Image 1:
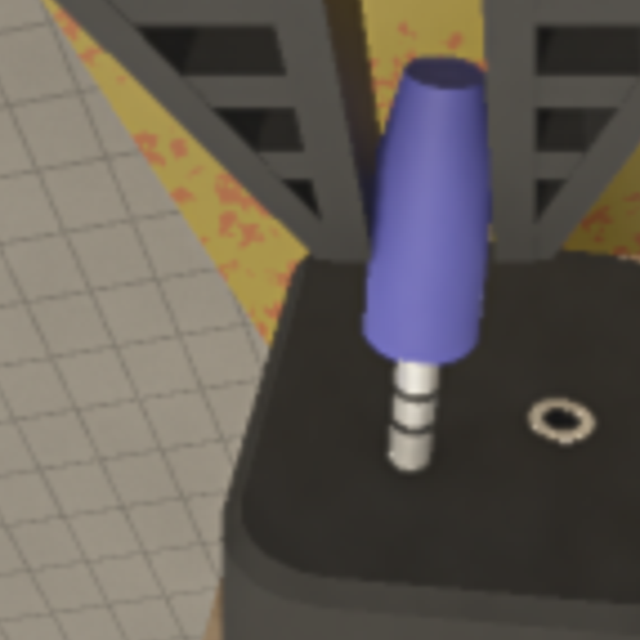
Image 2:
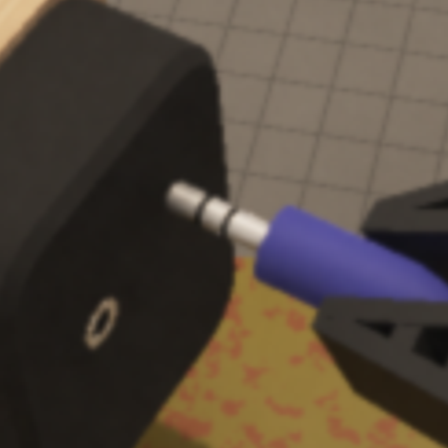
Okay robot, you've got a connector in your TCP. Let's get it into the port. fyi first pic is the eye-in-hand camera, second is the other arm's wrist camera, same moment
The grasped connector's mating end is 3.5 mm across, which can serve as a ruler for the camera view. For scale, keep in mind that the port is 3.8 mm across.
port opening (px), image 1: (561, 419)
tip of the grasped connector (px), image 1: (409, 460)
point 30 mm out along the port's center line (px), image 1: (606, 140)
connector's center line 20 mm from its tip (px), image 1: (427, 269)
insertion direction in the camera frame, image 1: [-0.12, 0.85, 0.52]
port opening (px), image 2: (101, 323)
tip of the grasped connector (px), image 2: (171, 194)
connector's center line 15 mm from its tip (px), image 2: (282, 247)
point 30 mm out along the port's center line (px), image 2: (324, 436)
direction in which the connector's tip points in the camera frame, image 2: [-0.84, -0.37, 0.40]
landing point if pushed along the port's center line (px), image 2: (158, 188)
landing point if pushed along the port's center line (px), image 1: (408, 475)
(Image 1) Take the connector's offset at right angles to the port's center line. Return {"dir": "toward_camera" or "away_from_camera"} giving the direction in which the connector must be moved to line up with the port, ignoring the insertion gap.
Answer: {"dir": "away_from_camera"}
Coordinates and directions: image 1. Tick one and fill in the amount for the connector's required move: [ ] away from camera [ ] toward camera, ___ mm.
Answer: Away from camera, 10.7 mm
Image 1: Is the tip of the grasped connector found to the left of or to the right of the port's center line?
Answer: left
